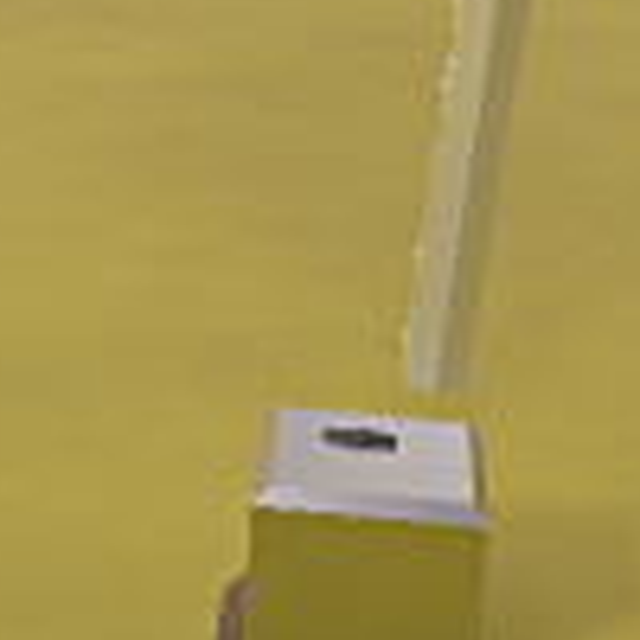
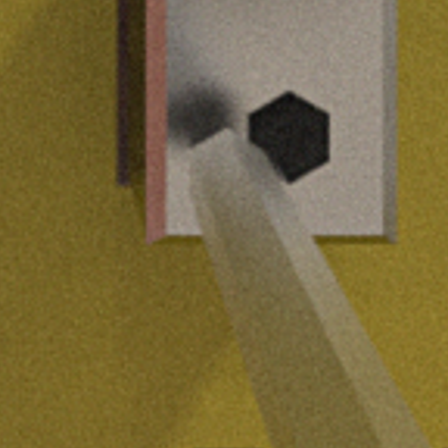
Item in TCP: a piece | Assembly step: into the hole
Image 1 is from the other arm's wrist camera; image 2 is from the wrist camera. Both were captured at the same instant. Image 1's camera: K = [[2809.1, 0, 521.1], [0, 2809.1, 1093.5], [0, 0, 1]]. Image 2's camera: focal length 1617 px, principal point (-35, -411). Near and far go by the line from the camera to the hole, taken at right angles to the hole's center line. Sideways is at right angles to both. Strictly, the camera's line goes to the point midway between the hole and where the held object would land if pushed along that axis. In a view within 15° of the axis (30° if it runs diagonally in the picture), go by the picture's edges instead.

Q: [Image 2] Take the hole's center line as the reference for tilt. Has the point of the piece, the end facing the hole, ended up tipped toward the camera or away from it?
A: Away from it

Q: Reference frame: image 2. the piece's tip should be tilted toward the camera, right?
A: yes

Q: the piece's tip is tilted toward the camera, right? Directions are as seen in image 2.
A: no

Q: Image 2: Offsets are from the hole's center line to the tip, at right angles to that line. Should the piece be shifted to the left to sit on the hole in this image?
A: No
